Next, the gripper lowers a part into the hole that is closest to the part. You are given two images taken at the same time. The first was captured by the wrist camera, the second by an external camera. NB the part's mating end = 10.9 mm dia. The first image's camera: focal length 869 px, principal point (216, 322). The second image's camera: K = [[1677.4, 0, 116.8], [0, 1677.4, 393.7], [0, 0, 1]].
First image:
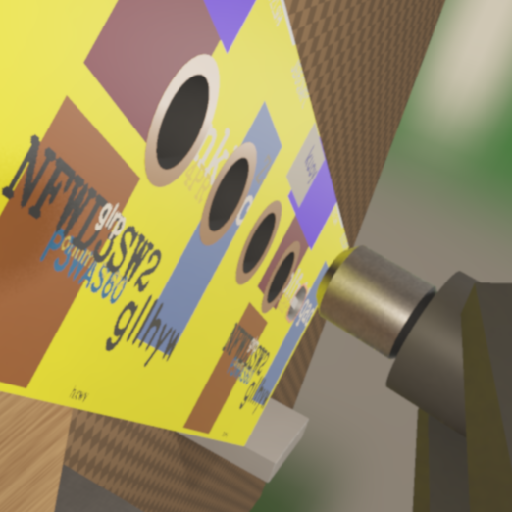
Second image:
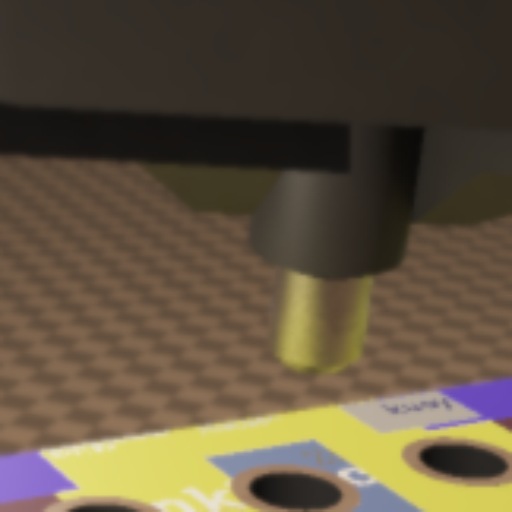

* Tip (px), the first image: (332, 275)
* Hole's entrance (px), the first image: (228, 194)
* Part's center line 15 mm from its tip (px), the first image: (430, 334)
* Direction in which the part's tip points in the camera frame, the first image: [-0.79, -0.52, 0.34]
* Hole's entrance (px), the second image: (295, 491)
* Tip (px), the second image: (313, 358)
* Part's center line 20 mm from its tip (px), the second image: (333, 194)
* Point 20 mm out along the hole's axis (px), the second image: (311, 335)
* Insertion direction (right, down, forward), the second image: [-0.06, 0.93, 0.36]
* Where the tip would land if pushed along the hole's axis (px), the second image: (297, 509)
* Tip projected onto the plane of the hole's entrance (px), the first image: (209, 216)
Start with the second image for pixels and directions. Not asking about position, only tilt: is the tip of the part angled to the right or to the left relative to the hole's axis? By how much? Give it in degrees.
Left, 1°
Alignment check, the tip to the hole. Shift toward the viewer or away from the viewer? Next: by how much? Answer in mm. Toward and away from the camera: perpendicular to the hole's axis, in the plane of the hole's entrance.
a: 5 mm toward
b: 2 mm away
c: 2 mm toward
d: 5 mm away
d
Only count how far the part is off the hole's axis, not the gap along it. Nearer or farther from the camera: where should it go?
farther
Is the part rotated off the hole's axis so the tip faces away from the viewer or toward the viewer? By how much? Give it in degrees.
Away, 7°
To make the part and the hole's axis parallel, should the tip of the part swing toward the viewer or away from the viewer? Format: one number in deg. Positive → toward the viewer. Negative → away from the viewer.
7
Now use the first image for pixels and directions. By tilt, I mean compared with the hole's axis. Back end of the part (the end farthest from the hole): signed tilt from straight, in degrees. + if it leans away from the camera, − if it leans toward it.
-5°
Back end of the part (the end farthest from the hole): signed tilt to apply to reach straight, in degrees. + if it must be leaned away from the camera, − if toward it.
5°
